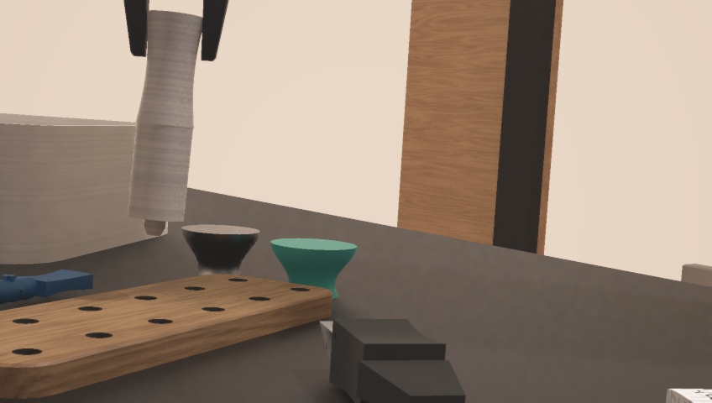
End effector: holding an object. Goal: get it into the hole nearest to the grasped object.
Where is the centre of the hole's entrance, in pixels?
[145, 297]

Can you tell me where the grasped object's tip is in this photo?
[153, 235]

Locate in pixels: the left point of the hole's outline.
[134, 297]

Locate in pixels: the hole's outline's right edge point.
[157, 298]

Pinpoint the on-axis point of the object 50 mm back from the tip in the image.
[168, 87]

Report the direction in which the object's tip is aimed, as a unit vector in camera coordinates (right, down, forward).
[-0.11, 0.99, 0.05]

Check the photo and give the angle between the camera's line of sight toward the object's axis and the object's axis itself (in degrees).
85 deg

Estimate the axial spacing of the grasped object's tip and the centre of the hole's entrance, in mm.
22.4 mm

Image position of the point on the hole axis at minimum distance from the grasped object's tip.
[148, 233]

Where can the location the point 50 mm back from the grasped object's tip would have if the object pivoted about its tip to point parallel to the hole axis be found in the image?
[160, 86]

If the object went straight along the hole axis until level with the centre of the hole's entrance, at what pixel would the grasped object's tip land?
[150, 300]

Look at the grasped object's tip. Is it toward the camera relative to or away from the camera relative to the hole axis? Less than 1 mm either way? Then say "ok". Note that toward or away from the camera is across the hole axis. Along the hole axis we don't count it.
Toward

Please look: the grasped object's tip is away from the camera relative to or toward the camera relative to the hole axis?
Toward

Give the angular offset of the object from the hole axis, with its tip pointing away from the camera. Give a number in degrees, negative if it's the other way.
-2

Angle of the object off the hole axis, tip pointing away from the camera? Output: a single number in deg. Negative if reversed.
-2
